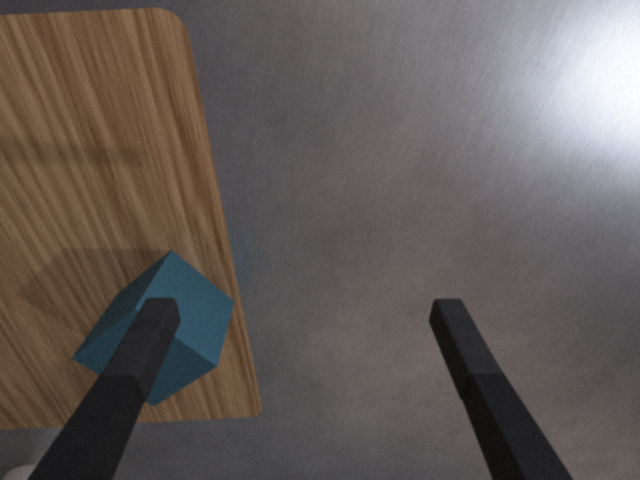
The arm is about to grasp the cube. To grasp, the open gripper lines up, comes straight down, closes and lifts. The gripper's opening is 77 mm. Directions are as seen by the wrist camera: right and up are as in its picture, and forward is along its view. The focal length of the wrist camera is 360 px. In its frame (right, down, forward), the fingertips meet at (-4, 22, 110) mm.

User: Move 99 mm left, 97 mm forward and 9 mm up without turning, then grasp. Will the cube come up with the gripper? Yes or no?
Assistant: No
